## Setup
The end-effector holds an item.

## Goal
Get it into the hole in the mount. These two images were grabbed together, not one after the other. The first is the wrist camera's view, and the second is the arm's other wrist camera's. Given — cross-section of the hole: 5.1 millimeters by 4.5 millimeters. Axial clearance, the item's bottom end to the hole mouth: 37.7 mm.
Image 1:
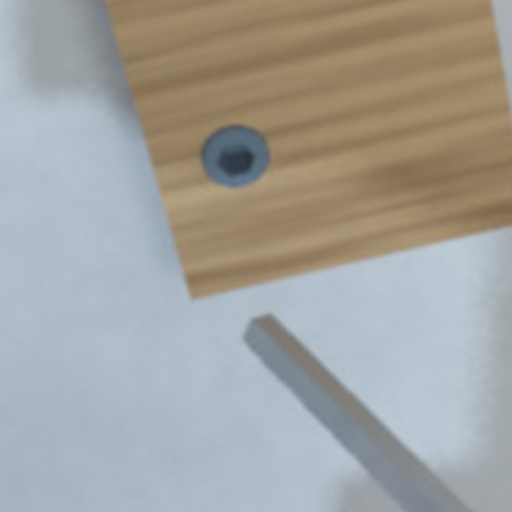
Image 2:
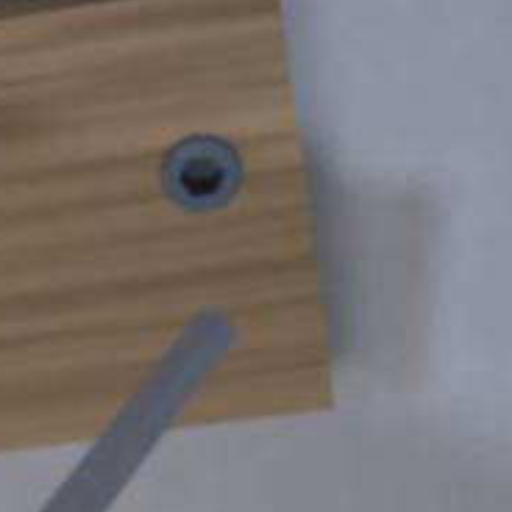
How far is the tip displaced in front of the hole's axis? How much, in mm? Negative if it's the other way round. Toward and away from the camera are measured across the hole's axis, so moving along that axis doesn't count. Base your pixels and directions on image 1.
0.6
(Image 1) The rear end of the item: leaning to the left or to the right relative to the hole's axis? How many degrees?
right, 22 deg
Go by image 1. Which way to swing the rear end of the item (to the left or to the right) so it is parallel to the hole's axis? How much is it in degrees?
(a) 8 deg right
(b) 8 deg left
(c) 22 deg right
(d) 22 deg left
d
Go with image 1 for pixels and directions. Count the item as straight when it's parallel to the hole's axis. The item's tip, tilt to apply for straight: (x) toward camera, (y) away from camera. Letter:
x
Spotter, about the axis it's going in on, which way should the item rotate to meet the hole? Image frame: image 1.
Counterclockwise
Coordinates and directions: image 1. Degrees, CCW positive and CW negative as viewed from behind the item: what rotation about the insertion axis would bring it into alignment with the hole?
11°
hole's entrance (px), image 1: (235, 160)
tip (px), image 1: (260, 331)
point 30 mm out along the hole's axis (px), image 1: (255, 295)
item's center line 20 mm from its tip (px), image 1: (350, 422)
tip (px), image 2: (213, 329)
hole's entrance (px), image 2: (201, 176)
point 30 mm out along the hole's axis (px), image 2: (210, 289)
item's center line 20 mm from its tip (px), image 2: (131, 436)
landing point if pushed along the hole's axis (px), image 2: (201, 182)
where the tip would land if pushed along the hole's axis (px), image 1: (235, 156)
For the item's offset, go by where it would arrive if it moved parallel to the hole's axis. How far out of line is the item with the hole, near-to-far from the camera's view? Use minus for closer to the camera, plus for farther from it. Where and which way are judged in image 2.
+0.6 mm
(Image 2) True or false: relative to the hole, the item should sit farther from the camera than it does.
False
